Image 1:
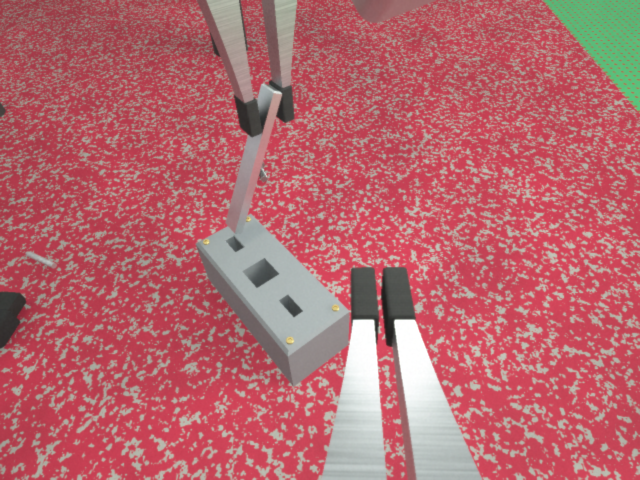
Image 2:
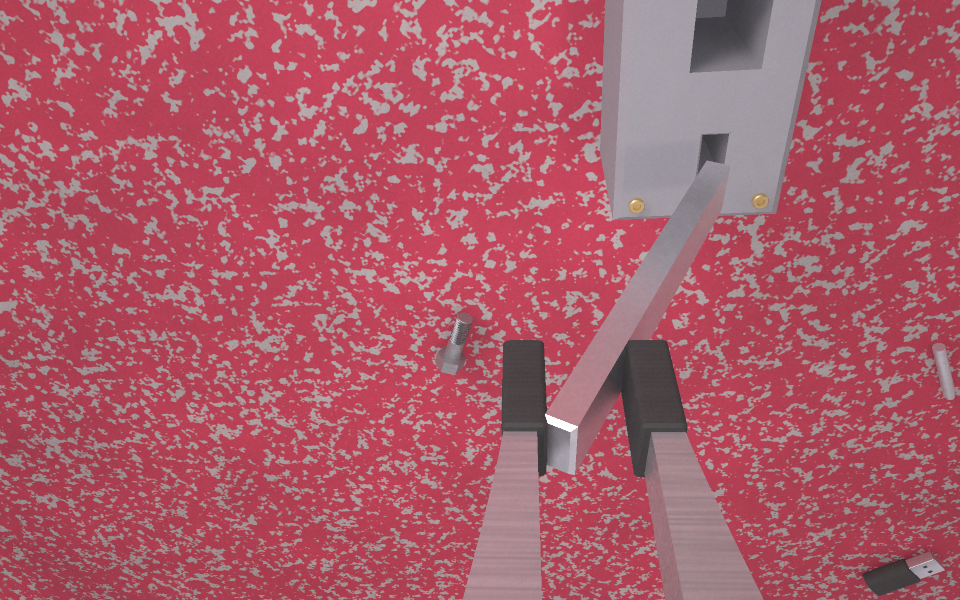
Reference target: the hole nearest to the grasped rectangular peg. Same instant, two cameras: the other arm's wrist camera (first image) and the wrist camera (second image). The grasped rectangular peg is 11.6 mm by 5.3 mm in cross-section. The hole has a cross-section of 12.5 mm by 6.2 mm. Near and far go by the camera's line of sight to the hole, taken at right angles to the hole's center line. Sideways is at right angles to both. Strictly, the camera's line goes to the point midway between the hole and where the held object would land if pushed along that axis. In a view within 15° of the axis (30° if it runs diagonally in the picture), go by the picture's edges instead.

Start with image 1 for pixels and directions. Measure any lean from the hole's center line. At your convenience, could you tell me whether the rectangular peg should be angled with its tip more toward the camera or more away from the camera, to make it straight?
Away
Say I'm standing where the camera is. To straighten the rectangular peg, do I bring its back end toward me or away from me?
Toward
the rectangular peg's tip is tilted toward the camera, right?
yes
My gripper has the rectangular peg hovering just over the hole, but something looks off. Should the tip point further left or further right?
Further right.
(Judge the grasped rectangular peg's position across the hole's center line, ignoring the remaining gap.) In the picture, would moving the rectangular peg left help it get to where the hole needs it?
Yes
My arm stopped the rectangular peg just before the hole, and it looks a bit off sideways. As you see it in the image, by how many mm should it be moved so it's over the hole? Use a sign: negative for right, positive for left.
+1.7 mm
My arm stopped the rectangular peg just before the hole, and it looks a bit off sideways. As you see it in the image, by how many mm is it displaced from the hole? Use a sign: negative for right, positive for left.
-1.7 mm
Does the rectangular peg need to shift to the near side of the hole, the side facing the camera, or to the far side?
near
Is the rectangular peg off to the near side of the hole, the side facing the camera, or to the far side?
far
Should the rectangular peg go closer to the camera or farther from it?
Closer
